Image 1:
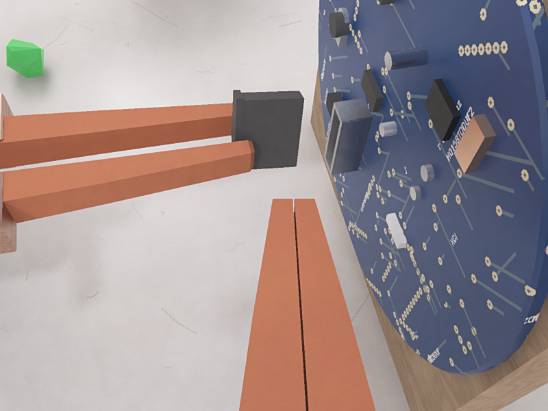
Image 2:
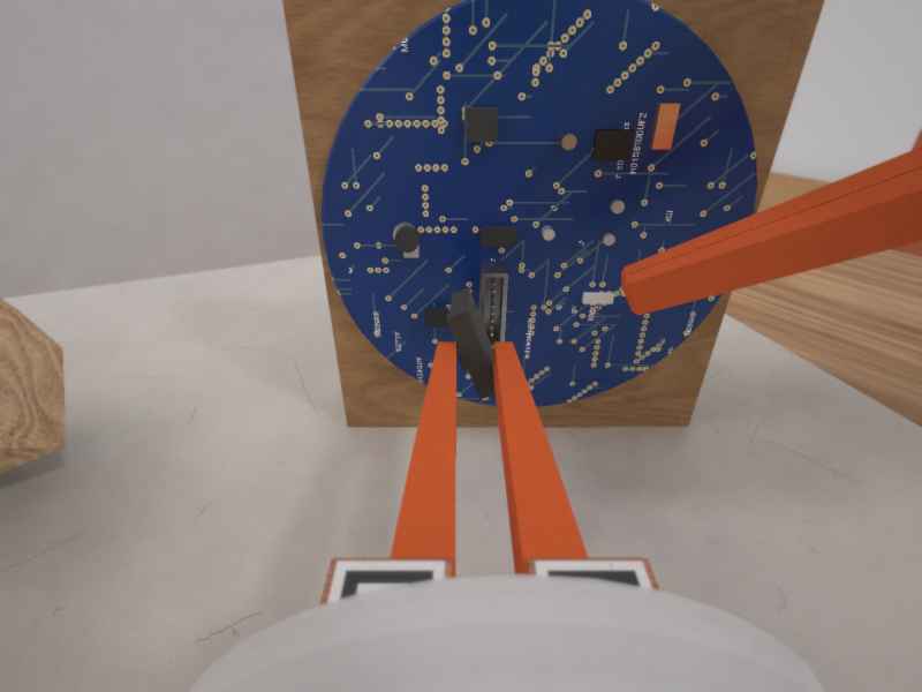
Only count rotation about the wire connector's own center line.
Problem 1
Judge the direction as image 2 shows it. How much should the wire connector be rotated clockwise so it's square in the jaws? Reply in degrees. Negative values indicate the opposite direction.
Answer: 21
